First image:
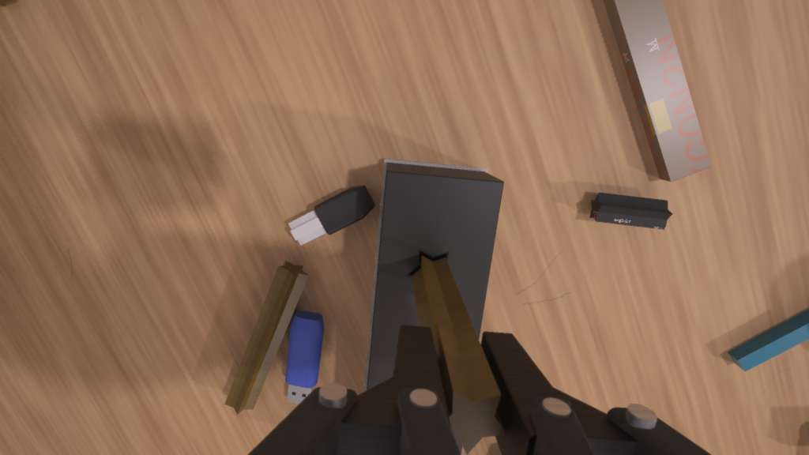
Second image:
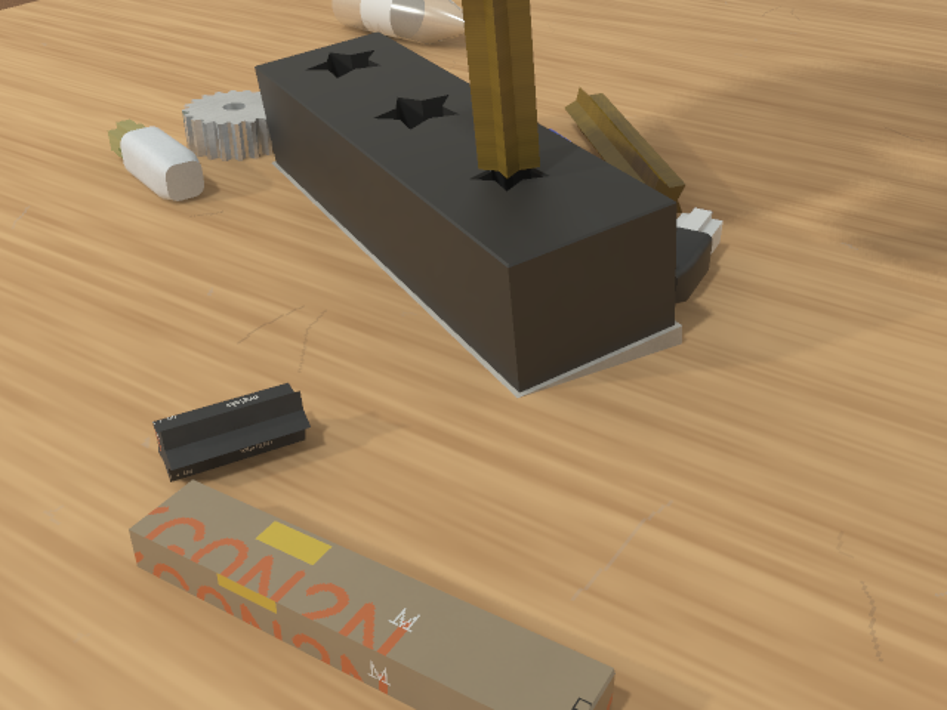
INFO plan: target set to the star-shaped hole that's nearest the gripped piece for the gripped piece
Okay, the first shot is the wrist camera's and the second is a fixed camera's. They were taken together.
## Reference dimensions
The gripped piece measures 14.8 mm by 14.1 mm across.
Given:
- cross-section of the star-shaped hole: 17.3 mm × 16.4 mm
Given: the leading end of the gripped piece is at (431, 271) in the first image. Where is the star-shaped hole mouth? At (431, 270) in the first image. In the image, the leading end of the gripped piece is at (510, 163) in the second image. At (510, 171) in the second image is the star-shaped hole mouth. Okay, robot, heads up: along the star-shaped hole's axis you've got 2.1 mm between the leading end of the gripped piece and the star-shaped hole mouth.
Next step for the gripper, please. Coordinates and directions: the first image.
It's lined up and straight, so guide it straight in.
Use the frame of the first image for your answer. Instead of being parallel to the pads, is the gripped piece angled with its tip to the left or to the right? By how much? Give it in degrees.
0°
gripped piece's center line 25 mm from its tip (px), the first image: (438, 298)
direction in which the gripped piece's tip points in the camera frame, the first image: [-0.02, -0.25, 0.97]
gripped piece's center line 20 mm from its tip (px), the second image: (503, 83)
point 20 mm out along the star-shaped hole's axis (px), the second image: (503, 92)
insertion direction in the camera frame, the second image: [0.10, 0.81, 0.58]
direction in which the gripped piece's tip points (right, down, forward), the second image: [0.09, 0.81, 0.58]
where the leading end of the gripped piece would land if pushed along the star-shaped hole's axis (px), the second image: (510, 171)
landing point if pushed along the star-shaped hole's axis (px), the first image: (431, 270)
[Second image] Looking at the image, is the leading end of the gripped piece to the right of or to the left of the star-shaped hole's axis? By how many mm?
right, 0.1 mm
